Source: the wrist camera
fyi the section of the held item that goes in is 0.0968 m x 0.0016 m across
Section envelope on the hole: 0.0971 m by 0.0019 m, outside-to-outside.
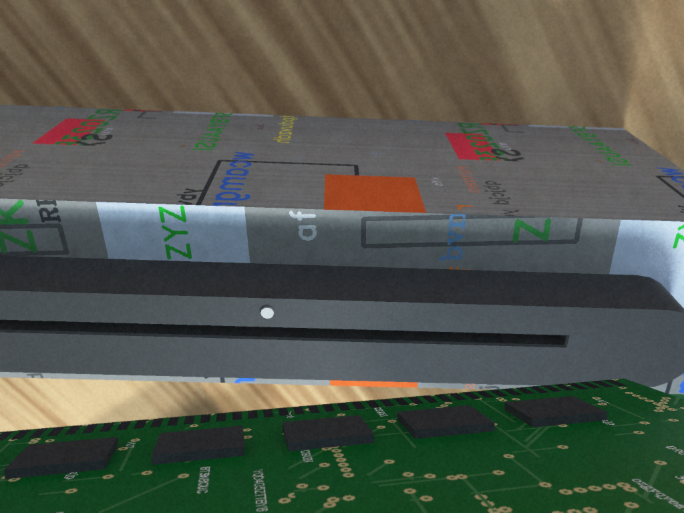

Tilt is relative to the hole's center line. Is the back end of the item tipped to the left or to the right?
right
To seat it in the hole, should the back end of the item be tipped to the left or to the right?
left
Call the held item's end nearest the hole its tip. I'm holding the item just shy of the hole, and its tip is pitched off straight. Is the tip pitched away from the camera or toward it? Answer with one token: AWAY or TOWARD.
AWAY
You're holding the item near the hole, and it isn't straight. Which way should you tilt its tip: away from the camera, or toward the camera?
toward
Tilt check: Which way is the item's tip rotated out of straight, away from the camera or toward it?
The tip is rotated 28° away from the camera.
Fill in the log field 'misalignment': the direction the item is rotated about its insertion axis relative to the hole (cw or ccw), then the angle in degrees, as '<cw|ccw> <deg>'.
ccw 2
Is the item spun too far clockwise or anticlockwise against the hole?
anticlockwise
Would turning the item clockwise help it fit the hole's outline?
Yes.
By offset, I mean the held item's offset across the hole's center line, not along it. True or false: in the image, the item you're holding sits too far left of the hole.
False
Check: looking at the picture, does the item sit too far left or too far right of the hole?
Too far right
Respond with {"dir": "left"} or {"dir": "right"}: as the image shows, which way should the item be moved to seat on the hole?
{"dir": "left"}
